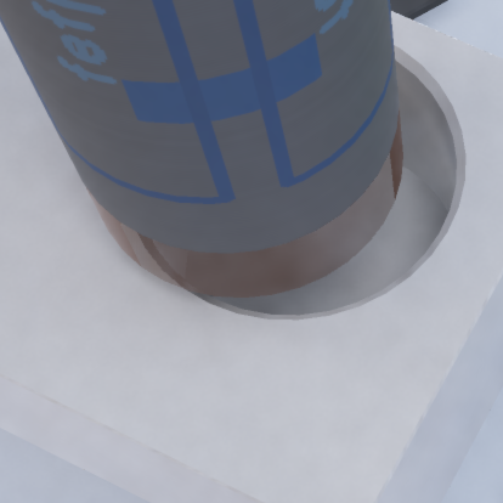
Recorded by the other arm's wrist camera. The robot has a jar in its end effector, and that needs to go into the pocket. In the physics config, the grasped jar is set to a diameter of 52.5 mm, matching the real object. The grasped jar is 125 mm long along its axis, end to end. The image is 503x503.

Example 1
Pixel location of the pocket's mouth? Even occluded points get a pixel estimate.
[295, 164]

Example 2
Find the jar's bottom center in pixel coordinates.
[250, 165]

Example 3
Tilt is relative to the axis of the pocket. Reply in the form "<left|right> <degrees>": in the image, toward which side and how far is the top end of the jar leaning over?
right 2

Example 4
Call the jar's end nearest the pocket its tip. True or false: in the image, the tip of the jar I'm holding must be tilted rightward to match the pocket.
True

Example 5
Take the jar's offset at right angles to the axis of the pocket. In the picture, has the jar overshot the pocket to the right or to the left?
It has overshot to the left.

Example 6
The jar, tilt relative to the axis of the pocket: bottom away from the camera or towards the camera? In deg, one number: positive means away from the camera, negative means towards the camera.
-1

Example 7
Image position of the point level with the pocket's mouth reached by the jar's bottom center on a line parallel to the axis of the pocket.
[253, 176]

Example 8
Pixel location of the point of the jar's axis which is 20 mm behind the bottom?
[230, 95]

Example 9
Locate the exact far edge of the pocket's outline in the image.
[255, 35]
